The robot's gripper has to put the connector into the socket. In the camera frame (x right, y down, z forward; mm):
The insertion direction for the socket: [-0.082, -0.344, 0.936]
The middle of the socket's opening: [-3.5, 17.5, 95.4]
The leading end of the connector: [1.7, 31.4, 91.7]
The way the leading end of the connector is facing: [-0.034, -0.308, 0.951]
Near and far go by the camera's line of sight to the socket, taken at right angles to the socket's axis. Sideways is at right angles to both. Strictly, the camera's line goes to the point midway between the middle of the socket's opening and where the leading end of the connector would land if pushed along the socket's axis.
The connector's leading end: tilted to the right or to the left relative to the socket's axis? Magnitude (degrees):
2.5° right

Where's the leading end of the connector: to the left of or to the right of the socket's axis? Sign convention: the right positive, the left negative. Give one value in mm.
3.3

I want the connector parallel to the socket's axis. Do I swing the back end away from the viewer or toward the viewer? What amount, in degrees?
2.5° away

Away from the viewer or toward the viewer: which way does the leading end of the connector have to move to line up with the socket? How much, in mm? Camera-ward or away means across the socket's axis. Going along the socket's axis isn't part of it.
12.2 mm toward
